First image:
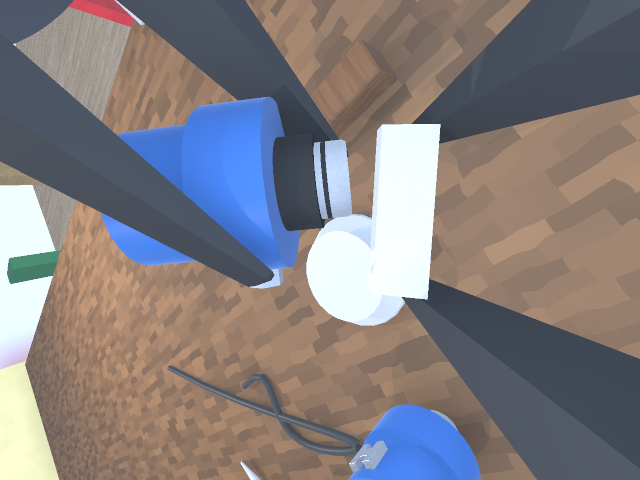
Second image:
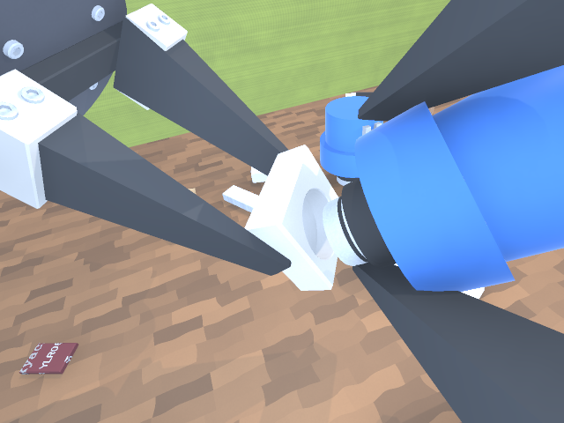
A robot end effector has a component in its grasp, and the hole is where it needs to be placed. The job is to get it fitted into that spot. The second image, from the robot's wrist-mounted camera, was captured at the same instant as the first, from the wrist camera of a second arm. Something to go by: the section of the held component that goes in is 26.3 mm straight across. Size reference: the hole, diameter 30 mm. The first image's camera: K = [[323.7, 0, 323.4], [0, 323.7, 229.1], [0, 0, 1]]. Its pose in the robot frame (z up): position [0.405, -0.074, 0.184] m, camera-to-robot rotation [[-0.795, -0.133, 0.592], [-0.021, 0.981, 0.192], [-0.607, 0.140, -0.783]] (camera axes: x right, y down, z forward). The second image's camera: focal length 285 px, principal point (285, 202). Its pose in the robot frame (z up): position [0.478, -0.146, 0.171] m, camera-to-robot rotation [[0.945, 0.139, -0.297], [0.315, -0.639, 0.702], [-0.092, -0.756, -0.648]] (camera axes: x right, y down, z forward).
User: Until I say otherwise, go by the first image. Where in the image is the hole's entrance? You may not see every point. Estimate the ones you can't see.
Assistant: (377, 201)

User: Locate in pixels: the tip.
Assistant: (348, 178)

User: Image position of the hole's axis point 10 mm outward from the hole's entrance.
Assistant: (348, 200)

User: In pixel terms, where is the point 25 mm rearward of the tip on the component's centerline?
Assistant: (277, 185)

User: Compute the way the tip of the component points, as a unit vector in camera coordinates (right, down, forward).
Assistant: [0.99, -0.09, -0.08]

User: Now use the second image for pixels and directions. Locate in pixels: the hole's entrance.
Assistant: (321, 223)

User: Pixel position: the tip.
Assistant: (340, 233)

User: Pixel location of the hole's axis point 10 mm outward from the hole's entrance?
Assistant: (343, 219)

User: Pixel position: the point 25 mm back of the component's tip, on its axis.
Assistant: (404, 209)

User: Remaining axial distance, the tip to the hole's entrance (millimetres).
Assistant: 10.2 mm

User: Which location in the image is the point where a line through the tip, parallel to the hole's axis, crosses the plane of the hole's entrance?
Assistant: (317, 236)

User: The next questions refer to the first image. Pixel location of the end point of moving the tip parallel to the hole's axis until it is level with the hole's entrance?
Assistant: (378, 179)

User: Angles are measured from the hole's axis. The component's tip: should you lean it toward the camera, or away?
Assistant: toward

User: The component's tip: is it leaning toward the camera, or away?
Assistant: away

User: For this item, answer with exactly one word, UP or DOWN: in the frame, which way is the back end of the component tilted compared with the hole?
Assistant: DOWN
